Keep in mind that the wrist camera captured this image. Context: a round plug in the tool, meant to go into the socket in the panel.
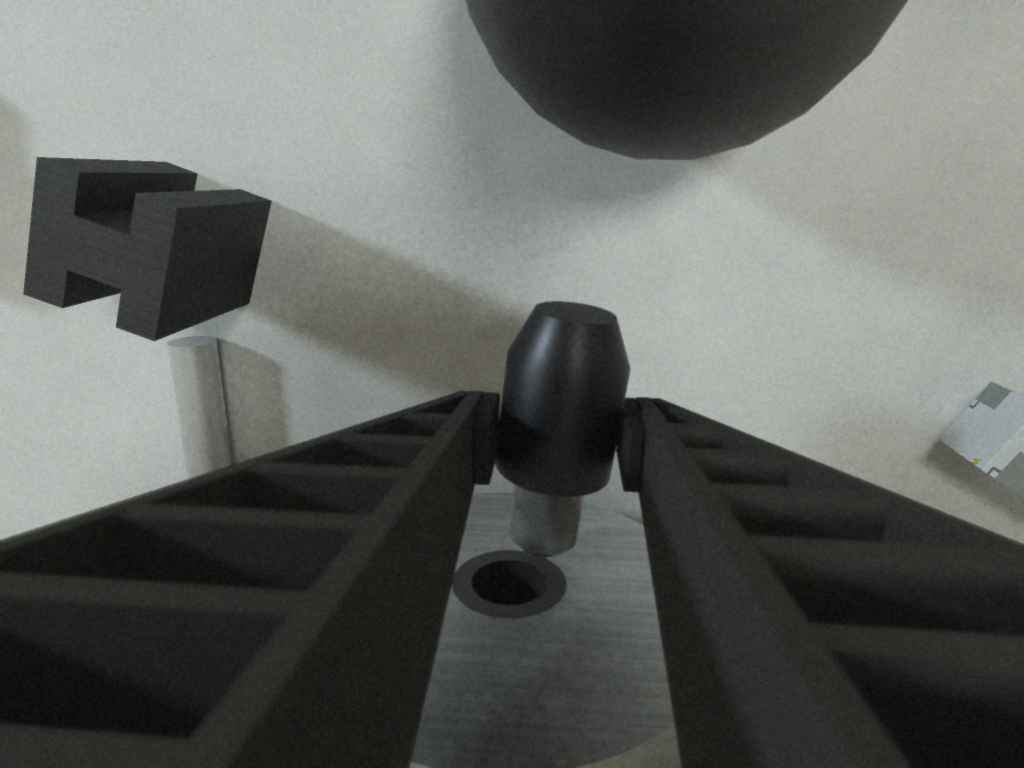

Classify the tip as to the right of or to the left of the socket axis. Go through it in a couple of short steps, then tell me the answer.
Tip at (541, 542), socket at (509, 581)
Gap along the axis ≈ 3.1 mm
Pushed straight in, it lands at (540, 559)
Its miss has a component of 30.7 px right
Scale that way ≈ 6.3 px/mm
Offset = 30.7 / 6.3 = 4.9 mm
Final answer: right
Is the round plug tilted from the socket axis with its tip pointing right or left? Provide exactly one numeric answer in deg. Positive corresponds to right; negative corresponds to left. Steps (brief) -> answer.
Tip at (541, 542)
30 mm back along its center line: (567, 369)
If it were straight, that would be at (546, 364)
The difference has a component of 20.3 px right
At about 6.85 px/mm, that's 20.3 / 6.85 = 3.0 mm
Its tail end leans asin(3.0 / 30) = 6° that way, so its tip points left
Final answer: -6
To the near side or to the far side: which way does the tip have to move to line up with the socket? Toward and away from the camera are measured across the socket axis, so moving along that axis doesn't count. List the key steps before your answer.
Tip at (541, 542), socket at (509, 581)
Gap along the axis ≈ 3.1 mm
Pushed straight in, it lands at (540, 559)
Its miss has a component of 23.3 px to the far side
Scale that way ≈ 3.65 px/mm
Offset = 23.3 / 3.65 = 6.4 mm
Final answer: near side
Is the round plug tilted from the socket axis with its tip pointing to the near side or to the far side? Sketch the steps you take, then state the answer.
If it were straight, the round plug would be seen about 58° from end-on
It's seen about 56° from end-on
Its tail end leans 58 - 56 = 2° to the near side, so its tip points to the far side
Final answer: far side
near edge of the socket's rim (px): (507, 605)
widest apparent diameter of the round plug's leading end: 48 px
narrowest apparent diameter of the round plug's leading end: 27 px
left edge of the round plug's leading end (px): (517, 540)
